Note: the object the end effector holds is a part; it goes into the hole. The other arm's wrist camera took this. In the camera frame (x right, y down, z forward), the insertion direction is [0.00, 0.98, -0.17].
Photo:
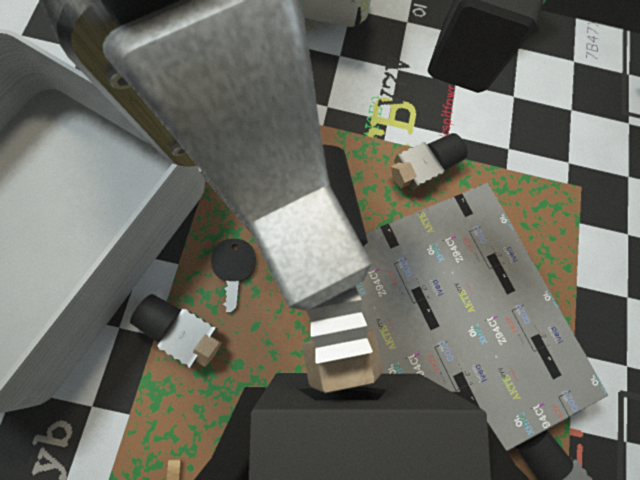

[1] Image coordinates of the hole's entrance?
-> (343, 392)
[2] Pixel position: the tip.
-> (347, 382)
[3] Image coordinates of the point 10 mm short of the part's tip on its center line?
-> (337, 332)
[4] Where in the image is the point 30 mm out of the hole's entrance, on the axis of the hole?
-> (342, 259)
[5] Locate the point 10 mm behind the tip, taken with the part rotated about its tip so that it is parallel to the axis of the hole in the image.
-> (347, 332)
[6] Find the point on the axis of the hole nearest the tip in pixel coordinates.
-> (343, 375)
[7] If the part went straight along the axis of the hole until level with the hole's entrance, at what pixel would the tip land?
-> (347, 400)
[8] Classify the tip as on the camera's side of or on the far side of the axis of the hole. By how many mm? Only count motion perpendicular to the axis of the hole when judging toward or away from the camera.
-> 8.9 mm to the camera's side
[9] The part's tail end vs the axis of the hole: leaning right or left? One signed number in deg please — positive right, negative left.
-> -11
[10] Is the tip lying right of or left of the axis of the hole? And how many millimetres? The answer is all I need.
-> 0.9 mm right
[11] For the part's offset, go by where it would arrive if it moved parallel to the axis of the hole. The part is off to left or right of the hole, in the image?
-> Right
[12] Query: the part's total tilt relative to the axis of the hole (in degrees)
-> 11
